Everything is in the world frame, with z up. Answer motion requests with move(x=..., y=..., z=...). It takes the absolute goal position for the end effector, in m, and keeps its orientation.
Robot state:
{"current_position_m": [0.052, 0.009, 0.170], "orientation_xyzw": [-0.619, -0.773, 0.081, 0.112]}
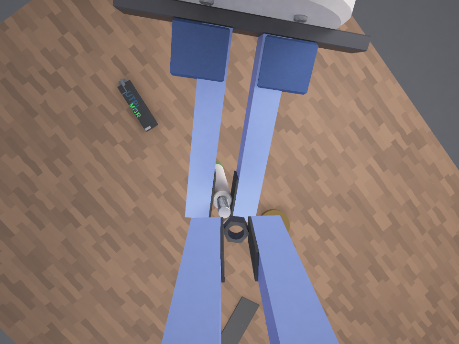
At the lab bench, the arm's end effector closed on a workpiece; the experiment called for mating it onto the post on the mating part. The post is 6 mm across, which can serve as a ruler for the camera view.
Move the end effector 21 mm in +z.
move(x=0.052, y=0.009, z=0.191)
